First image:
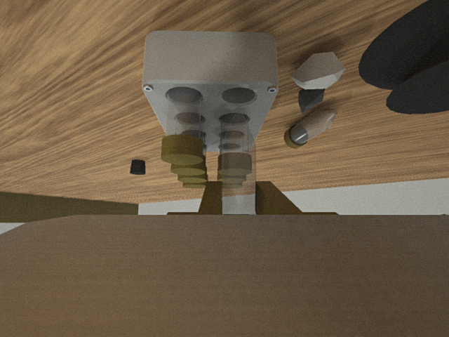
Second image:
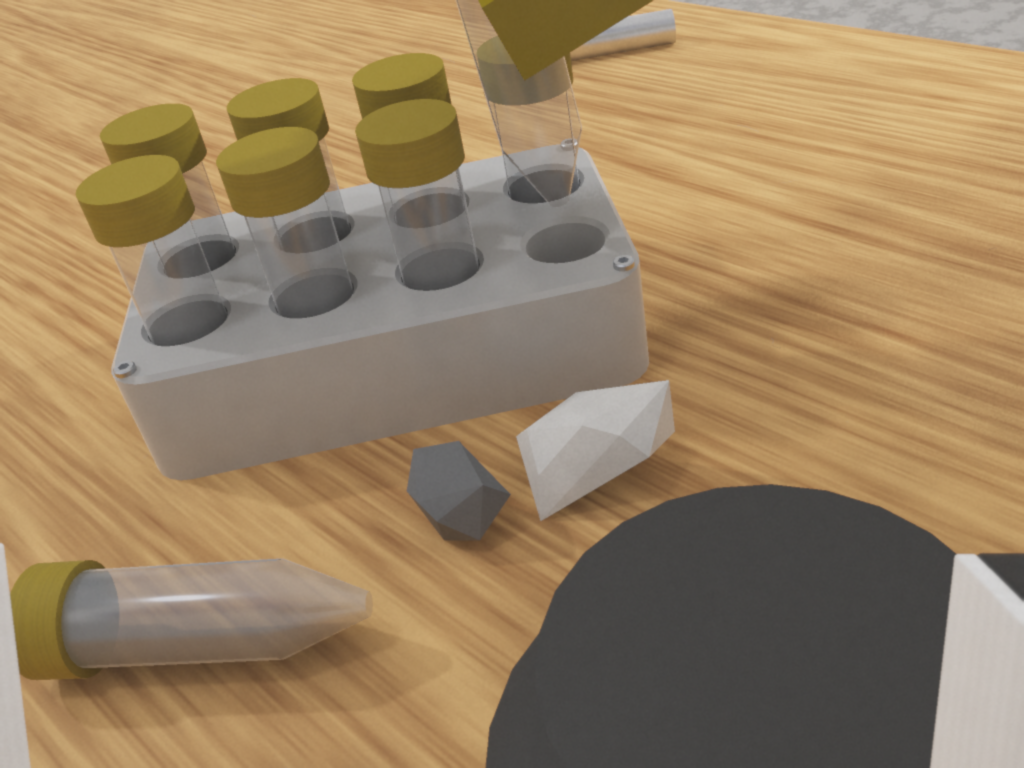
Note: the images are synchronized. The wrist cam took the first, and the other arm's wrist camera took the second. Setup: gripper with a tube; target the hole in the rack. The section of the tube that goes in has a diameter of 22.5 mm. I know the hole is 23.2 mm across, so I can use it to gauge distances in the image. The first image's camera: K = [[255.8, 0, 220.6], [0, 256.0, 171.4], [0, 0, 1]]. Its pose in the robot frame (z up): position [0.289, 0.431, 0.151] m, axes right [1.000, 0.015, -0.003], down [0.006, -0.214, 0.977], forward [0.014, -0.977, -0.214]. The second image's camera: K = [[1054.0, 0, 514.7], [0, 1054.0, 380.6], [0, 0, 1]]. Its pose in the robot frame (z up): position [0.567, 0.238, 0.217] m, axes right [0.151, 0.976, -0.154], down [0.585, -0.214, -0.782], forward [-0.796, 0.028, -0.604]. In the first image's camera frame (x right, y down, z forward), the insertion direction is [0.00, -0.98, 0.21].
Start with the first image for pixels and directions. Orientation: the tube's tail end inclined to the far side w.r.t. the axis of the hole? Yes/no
yes

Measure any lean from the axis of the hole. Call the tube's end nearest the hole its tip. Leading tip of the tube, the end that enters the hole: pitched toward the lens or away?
Toward the lens

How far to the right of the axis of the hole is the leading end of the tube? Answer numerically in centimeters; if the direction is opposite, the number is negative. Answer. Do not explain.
0.03

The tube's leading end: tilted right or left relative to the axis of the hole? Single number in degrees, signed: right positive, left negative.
0.6
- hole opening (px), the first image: [238, 97]
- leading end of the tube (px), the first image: [238, 114]
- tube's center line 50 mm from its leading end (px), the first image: [238, 187]
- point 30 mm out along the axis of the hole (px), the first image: [238, 138]
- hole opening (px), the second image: [564, 238]
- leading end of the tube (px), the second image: [559, 201]
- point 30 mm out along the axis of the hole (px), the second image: [550, 143]
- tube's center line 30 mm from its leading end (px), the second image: [532, 104]
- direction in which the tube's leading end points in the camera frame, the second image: [0.26, 0.75, 0.60]
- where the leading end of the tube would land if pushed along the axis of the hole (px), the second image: [564, 239]
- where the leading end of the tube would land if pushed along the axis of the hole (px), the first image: [238, 97]

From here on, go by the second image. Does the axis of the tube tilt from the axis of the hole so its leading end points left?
no
